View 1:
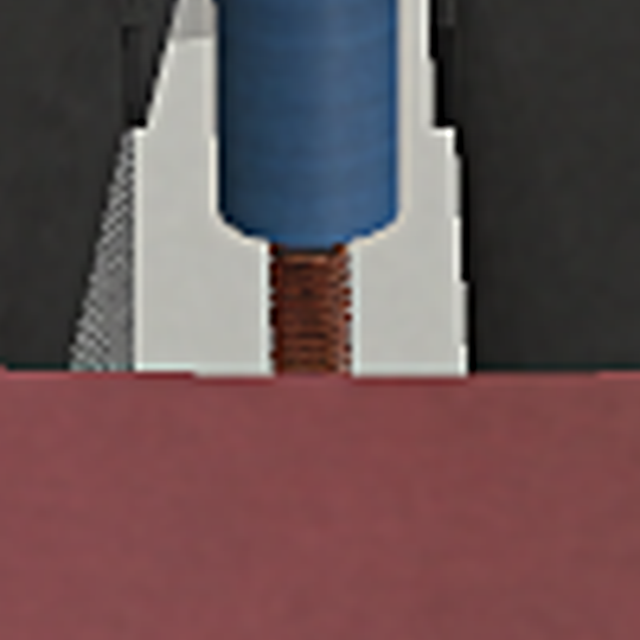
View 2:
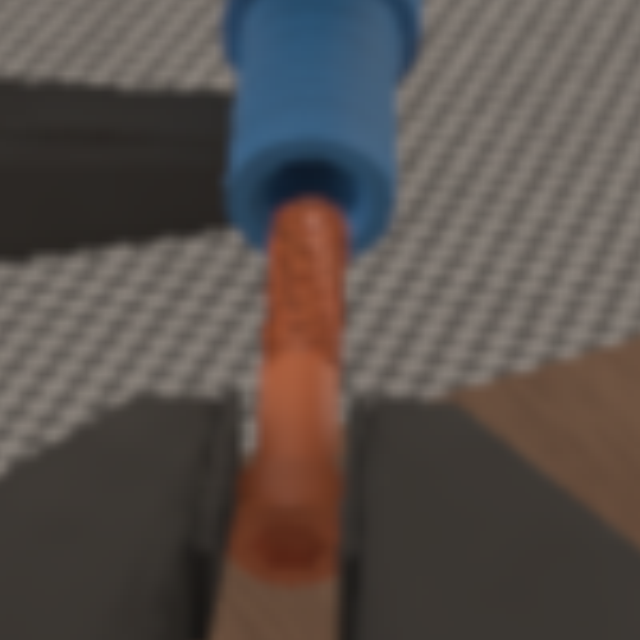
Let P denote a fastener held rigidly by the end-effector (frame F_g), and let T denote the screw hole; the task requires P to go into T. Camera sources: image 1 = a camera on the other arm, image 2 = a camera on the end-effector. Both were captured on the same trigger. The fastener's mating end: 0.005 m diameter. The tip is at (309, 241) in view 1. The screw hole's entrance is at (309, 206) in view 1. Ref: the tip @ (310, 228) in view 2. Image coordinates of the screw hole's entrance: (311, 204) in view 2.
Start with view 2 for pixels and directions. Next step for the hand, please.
It's lined up and straight, so slide it straight in.
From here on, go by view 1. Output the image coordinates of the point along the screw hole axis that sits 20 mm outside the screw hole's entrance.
(313, 494)
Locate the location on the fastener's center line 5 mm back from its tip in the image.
(310, 315)
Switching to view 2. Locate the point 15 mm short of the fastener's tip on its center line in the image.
(299, 391)
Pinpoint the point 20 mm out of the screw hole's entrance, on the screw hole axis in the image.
(299, 422)
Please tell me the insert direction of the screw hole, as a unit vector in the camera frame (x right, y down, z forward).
[0.01, -0.63, 0.77]
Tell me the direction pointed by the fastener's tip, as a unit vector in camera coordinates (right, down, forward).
[0.02, -0.63, 0.77]
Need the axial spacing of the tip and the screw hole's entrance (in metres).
0.002 m
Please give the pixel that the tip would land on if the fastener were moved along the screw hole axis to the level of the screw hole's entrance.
(311, 204)
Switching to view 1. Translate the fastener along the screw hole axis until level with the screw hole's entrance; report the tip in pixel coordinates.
(308, 205)
